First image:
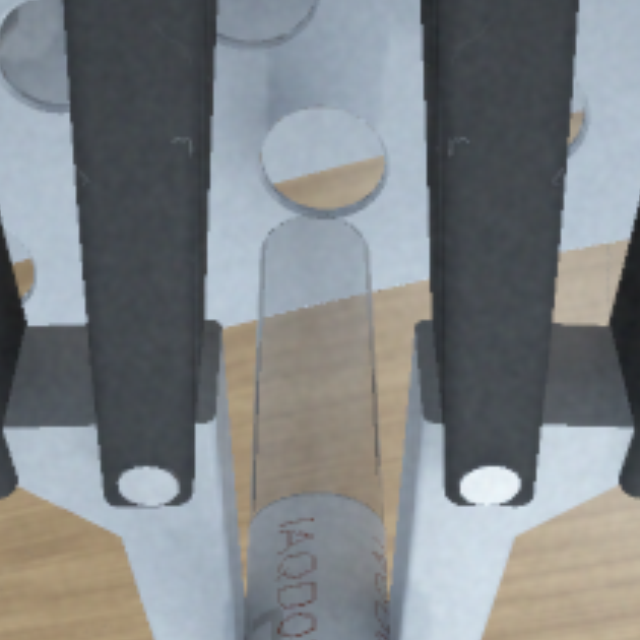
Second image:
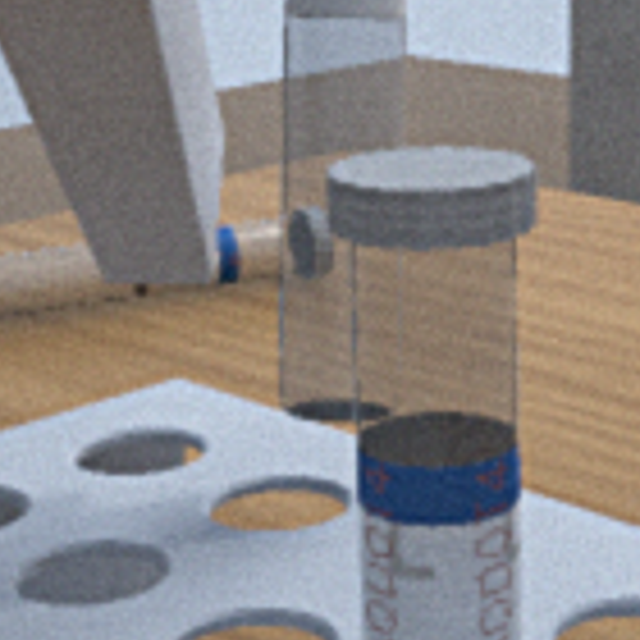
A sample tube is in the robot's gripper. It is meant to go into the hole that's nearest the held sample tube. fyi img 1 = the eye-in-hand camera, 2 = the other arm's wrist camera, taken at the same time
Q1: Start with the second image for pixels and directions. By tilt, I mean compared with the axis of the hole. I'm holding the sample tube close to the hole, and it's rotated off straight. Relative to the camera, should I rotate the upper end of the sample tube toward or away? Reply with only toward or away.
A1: toward

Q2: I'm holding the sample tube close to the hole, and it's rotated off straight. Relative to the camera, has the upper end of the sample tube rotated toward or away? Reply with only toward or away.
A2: away

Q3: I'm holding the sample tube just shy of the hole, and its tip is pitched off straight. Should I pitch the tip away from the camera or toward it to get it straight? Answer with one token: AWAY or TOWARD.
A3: AWAY

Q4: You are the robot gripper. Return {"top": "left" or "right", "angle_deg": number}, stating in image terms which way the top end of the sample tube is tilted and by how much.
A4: {"top": "right", "angle_deg": 3}

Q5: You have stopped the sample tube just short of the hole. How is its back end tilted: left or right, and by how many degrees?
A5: Right, 3°

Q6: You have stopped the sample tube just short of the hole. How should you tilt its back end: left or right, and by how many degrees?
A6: Left, 3°

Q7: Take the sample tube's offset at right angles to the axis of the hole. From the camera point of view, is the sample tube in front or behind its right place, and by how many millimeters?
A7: Behind, 3 mm

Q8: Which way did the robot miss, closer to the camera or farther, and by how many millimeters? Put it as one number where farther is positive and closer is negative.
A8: +3 mm

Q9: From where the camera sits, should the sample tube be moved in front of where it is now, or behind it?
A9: in front

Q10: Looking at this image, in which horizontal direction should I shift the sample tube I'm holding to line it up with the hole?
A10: To the left.

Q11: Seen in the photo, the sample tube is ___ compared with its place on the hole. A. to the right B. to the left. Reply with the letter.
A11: A

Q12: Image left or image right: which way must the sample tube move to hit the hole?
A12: Image left
